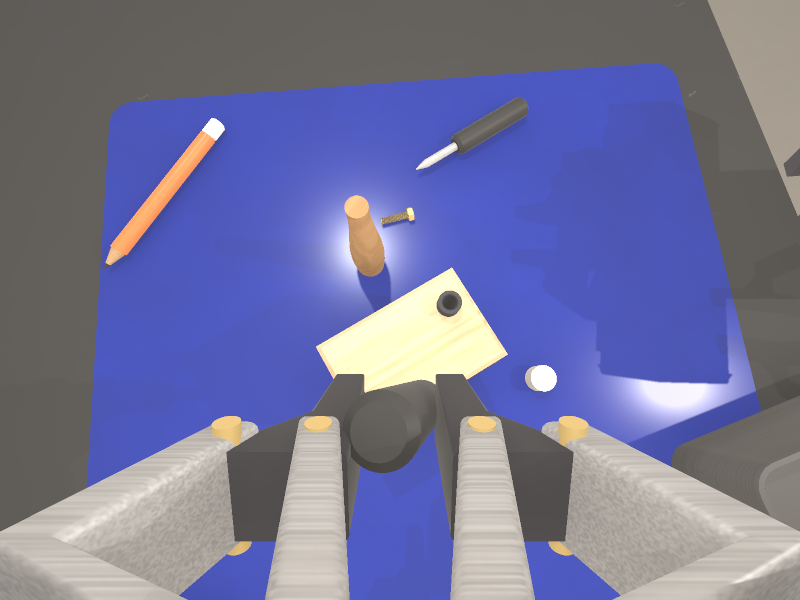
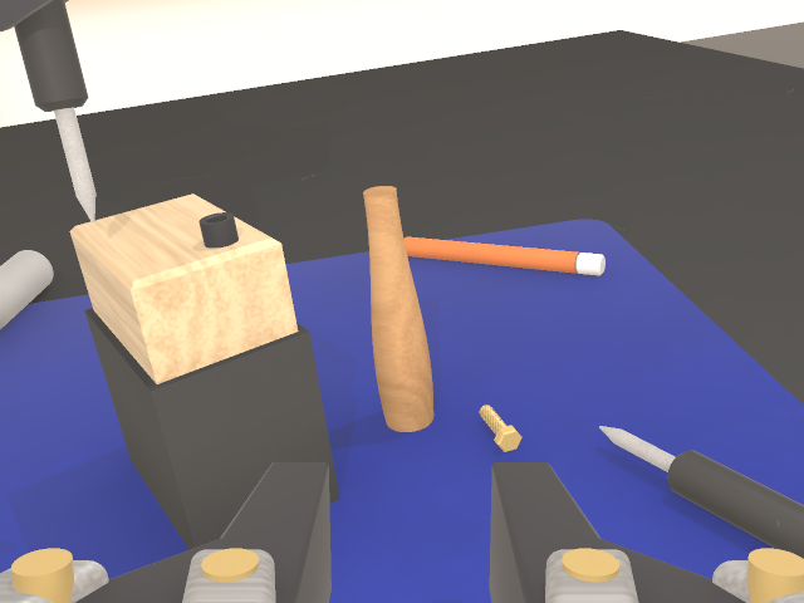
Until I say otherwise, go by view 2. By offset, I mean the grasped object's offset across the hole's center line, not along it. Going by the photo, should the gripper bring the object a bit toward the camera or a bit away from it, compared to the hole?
A bit toward the camera, 17.2 mm.
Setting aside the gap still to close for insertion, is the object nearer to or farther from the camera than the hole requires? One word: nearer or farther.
farther
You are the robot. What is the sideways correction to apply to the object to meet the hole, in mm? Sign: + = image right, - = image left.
+32.3 mm
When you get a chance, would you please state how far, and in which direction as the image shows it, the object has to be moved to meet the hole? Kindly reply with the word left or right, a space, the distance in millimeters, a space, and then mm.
right 32.3 mm
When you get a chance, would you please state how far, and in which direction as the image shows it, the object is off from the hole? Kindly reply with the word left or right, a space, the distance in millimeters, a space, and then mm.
left 32.3 mm
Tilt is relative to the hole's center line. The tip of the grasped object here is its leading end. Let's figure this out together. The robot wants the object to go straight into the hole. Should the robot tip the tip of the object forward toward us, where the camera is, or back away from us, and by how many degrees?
Back away from us, 11 degrees.
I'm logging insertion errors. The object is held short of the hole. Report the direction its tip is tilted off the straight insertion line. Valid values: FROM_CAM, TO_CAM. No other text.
TO_CAM
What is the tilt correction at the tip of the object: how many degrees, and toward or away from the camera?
11° away from the camera
